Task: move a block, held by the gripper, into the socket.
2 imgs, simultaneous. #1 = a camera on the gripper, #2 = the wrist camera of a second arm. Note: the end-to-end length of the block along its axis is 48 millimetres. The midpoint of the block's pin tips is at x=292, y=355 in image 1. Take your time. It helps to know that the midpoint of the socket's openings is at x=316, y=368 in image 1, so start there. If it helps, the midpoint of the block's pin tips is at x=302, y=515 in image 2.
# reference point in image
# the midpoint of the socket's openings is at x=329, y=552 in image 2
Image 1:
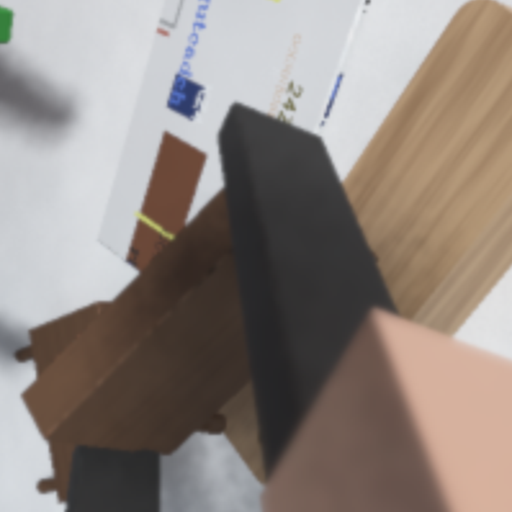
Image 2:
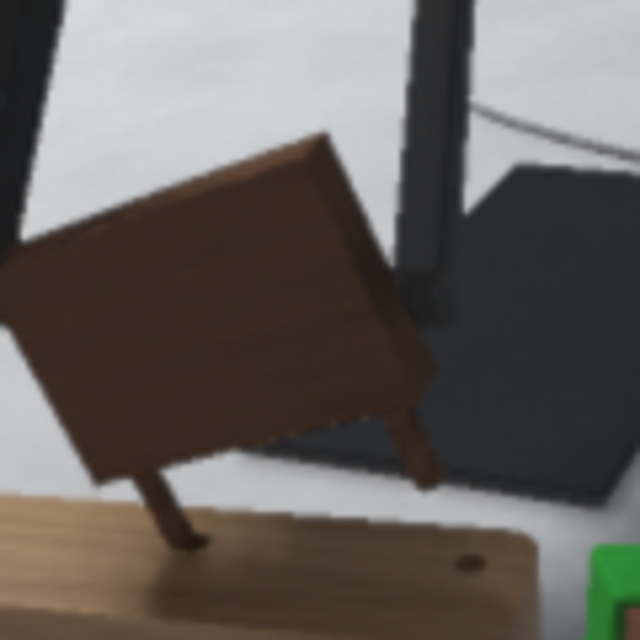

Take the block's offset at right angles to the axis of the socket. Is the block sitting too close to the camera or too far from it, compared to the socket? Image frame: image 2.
Too close
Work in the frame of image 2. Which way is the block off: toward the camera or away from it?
Toward the camera, 1 mm.
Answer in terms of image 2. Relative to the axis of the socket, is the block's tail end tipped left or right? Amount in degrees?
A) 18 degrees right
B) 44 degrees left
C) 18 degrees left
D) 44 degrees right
C
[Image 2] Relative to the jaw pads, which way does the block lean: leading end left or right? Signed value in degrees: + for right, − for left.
+19
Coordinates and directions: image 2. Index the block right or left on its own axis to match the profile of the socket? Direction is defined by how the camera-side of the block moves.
right
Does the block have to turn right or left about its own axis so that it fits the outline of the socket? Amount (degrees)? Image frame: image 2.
right, 2 degrees
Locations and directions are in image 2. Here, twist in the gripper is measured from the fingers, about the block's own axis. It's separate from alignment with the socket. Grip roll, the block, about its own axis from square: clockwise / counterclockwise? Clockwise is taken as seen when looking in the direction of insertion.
clockwise
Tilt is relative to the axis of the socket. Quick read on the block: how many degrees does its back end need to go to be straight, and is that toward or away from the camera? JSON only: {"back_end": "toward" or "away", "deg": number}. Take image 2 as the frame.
{"back_end": "toward", "deg": 7}
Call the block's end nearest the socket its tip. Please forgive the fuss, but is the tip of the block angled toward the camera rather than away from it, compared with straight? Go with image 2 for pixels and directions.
Yes
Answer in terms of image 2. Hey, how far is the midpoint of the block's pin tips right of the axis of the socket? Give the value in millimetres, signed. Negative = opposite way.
-3
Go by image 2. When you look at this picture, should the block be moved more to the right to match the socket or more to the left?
right
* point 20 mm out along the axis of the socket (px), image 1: x=246, y=378
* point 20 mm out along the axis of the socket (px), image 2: x=313, y=427
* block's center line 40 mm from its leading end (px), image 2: x=171, y=260
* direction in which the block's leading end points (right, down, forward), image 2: [0.41, 0.80, 0.43]
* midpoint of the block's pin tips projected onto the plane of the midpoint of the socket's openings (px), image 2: x=308, y=559
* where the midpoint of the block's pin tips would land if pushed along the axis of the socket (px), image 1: x=316, y=352
